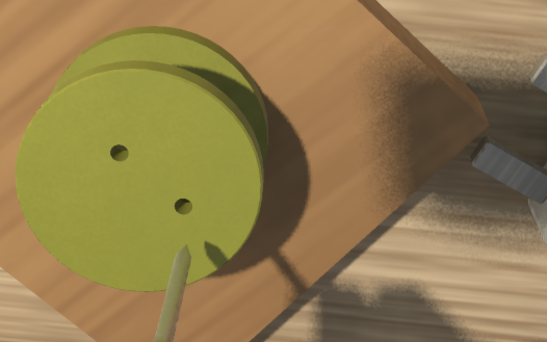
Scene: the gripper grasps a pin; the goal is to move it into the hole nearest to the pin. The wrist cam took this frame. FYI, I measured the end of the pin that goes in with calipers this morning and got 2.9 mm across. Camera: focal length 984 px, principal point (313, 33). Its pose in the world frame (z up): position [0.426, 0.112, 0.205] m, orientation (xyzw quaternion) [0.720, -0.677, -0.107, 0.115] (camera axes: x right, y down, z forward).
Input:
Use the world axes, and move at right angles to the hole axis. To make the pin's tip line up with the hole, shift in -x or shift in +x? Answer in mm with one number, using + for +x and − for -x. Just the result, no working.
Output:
3.7
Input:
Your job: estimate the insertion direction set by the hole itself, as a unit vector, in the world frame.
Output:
[0.00, 0.00, -1.00]
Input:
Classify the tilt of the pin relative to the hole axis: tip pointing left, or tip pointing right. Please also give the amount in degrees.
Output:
0 degrees
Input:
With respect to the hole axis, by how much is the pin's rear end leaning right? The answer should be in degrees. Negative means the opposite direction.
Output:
0
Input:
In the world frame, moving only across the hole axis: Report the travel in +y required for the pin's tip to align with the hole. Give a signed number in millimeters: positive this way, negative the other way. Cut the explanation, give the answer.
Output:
1.5
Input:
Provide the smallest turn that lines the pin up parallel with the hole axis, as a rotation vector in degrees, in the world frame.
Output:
[0, 0, 0]
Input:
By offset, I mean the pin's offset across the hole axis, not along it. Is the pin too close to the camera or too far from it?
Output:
Too far
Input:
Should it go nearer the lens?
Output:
Yes
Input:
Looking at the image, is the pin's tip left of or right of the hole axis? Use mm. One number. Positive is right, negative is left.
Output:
2.2
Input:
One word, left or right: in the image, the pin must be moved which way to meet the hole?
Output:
left
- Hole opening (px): (183, 206)
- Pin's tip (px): (186, 245)
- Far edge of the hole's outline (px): (181, 214)
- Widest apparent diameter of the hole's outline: 18 px
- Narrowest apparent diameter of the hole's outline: 16 px
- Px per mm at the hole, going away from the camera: 4.8
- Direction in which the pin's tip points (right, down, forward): [0.00, -0.31, 0.95]
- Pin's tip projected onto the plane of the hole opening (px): (191, 224)
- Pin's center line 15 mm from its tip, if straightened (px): (175, 292)
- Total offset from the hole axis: 4.0 mm
